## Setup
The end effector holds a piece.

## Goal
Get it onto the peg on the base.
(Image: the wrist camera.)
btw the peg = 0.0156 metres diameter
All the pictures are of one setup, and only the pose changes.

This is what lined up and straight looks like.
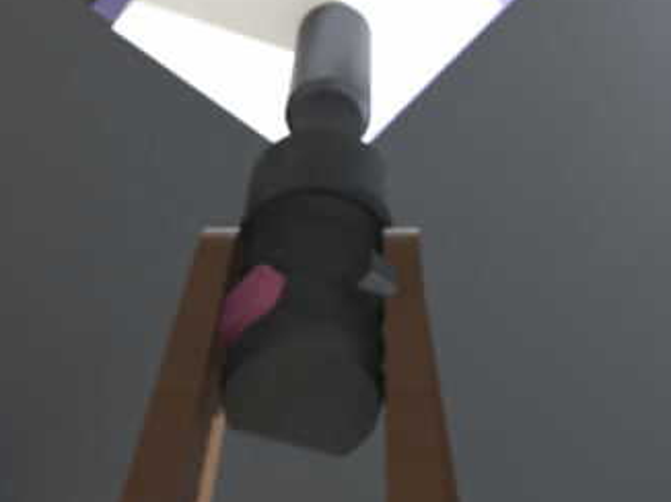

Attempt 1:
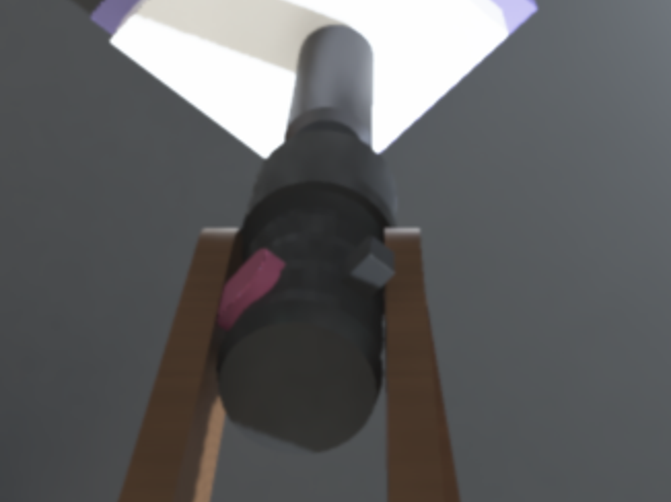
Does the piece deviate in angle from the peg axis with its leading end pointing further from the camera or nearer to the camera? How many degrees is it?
further, 6°
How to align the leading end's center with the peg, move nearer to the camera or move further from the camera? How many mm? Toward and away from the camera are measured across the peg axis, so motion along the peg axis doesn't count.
further, 2 mm
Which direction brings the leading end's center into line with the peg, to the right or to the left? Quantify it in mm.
0 mm
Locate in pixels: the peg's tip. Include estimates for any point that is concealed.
[327, 151]

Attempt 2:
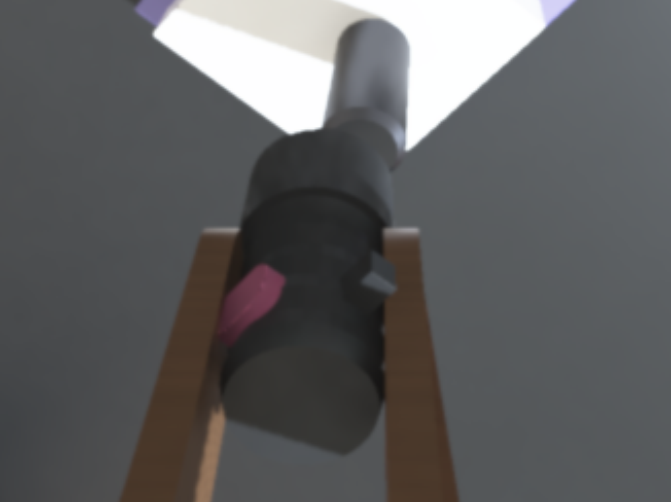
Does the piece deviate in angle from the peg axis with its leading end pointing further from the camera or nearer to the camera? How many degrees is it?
further, 4°
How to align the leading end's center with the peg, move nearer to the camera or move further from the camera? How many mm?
further, 4 mm
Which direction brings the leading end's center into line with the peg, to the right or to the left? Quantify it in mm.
right, 6 mm
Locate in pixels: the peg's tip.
[361, 149]

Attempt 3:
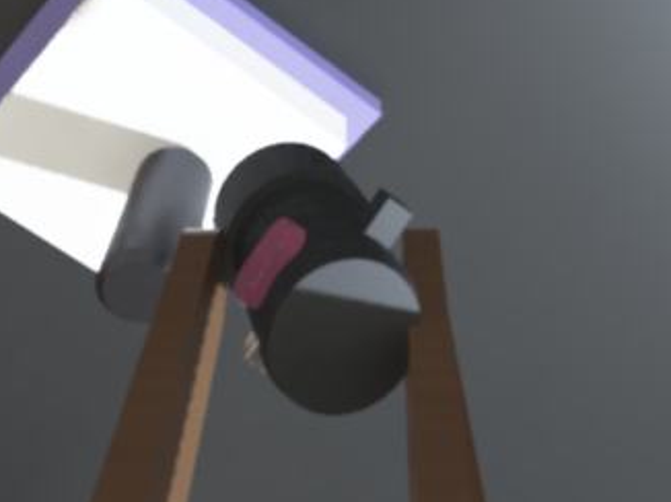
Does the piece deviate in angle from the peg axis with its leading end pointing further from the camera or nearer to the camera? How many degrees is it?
further, 18°
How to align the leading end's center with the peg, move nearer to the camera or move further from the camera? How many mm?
further, 26 mm
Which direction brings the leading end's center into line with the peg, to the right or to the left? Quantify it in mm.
left, 20 mm
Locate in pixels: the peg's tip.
[139, 292]

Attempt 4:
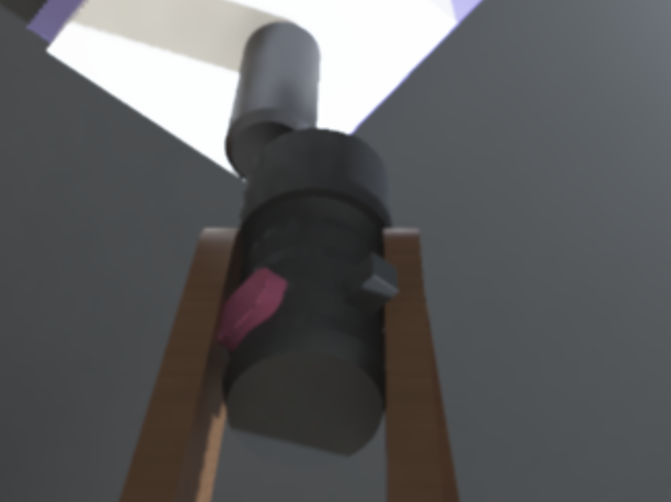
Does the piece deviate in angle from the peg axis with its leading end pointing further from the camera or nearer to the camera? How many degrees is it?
0°
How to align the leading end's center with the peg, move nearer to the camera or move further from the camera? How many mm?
further, 2 mm
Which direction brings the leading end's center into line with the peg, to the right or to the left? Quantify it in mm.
left, 8 mm
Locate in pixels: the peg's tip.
[269, 153]

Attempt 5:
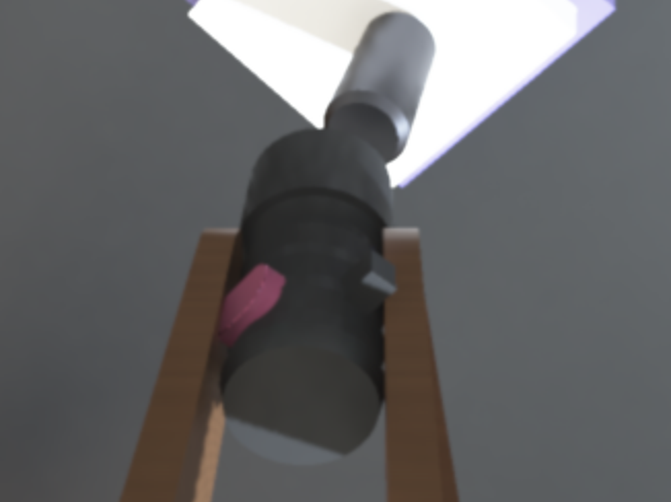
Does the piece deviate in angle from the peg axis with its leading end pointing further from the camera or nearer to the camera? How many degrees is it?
further, 5°
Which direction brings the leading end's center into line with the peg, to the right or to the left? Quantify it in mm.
right, 3 mm
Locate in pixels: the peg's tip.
[363, 134]

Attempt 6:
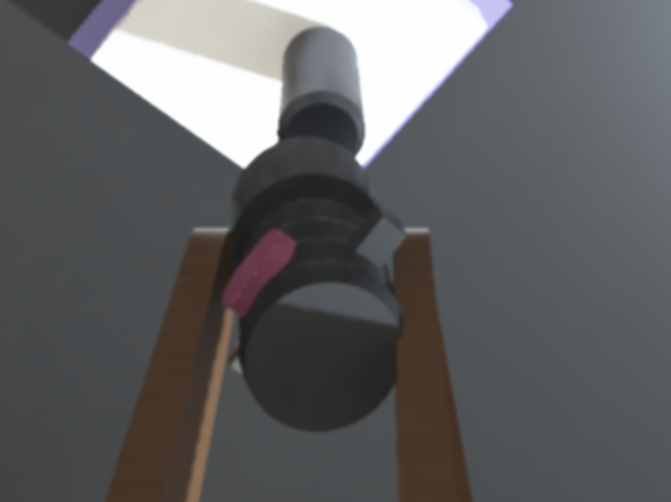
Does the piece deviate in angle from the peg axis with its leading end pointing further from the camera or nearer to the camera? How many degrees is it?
further, 8°
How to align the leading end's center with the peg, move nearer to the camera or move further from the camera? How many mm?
nearer, 4 mm
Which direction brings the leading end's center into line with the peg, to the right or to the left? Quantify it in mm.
right, 3 mm
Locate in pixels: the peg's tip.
[321, 136]

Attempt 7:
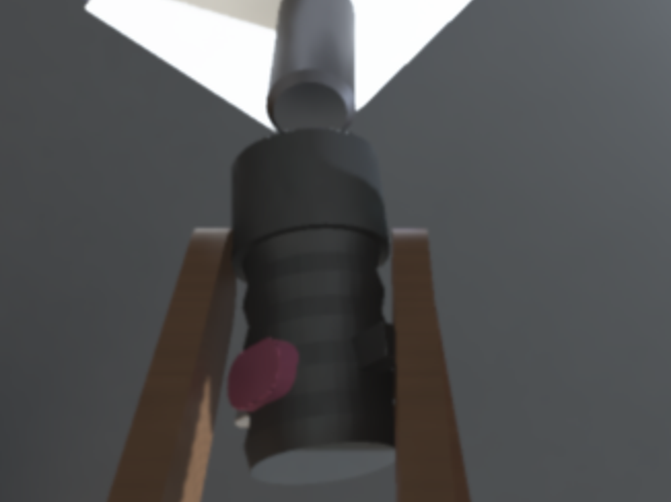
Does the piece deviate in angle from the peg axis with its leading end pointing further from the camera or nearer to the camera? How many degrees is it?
nearer, 20°
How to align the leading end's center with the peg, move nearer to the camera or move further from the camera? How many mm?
further, 3 mm
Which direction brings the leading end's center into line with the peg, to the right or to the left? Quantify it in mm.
0 mm
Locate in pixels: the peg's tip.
[310, 112]
